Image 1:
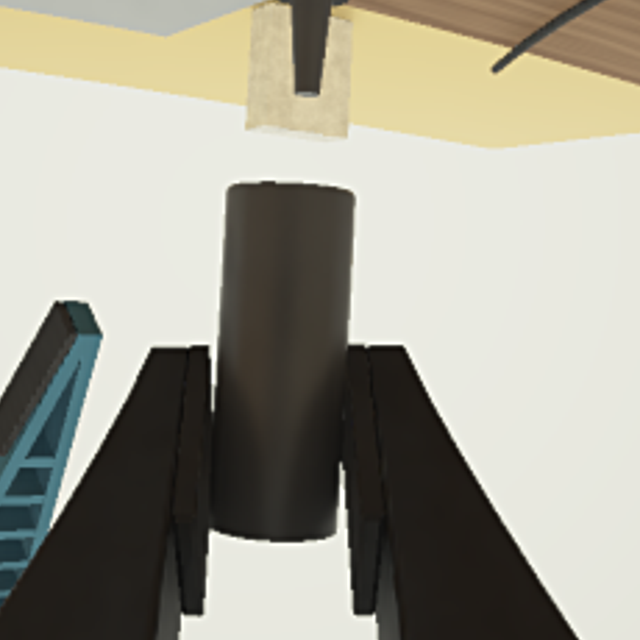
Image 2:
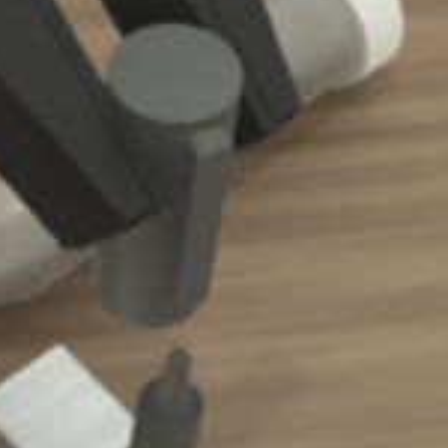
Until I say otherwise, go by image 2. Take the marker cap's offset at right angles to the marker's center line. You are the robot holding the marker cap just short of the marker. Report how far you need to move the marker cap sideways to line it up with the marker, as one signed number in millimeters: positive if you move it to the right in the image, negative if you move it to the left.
+4.0 mm

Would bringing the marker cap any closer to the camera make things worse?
No

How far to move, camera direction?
1.8 mm toward the camera.
